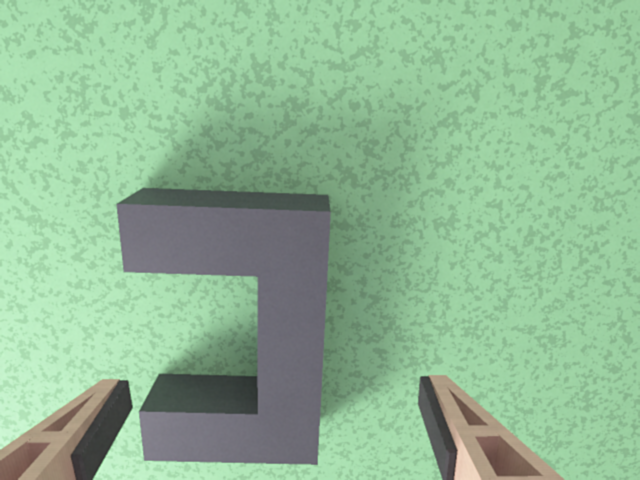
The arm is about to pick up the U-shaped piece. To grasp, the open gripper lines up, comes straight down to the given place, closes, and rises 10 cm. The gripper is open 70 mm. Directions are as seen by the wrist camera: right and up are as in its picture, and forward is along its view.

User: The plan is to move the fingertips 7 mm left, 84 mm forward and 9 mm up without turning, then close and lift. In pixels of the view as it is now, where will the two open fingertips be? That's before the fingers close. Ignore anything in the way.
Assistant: (197, 304) and (359, 302)

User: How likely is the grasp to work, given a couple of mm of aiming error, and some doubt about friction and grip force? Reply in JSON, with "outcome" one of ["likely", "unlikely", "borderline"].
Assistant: {"outcome": "likely"}

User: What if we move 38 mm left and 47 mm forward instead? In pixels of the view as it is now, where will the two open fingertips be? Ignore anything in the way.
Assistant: (78, 347) and (280, 344)

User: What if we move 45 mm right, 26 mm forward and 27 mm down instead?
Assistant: (315, 454) and (546, 451)
